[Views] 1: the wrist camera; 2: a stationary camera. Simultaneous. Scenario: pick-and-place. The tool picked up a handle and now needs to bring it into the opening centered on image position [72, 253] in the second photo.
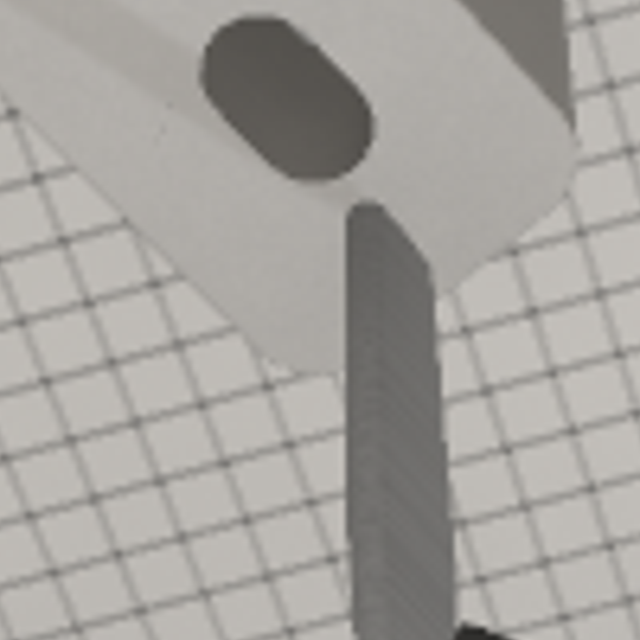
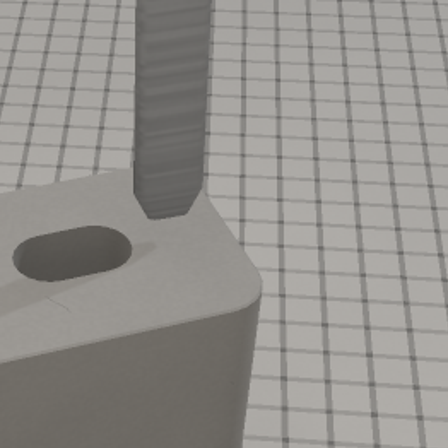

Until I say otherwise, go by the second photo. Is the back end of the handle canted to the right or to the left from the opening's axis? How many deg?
left, 2°

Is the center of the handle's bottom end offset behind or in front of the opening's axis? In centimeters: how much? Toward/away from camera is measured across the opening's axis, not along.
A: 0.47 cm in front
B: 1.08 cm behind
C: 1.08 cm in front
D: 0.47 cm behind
D

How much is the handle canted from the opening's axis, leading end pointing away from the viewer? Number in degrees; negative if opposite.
-4

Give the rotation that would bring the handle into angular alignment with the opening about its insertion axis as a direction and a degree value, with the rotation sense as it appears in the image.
anticlockwise 4 deg
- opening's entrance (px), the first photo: (287, 99)
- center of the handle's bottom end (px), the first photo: (389, 230)
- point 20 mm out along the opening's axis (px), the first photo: (269, 188)
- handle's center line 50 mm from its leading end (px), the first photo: (399, 490)
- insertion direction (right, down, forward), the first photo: [-0.03, -0.36, 0.93]
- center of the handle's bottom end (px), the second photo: (167, 213)
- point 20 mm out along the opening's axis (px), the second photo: (73, 131)
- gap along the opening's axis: 0.38 cm
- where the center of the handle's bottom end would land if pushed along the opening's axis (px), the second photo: (166, 235)
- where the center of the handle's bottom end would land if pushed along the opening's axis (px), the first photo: (390, 213)

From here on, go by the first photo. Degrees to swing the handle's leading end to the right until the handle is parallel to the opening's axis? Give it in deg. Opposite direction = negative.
2
